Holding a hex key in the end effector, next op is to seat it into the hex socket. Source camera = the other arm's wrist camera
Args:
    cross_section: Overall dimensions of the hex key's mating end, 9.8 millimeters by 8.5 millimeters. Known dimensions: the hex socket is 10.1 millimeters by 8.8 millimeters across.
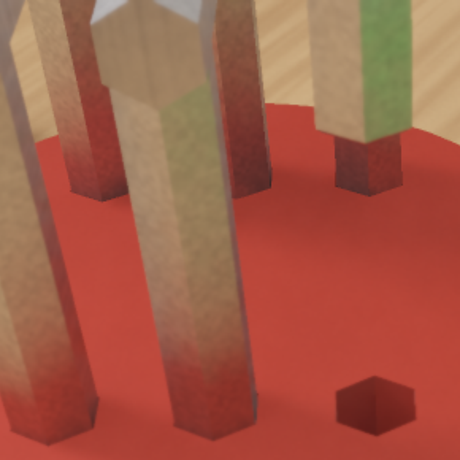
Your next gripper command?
It's lined up and straight, so push it straight in.

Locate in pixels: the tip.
[364, 119]

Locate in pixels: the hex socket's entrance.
[375, 405]

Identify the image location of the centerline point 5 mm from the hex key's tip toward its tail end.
[362, 66]

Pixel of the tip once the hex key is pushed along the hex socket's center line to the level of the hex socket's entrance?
[375, 405]
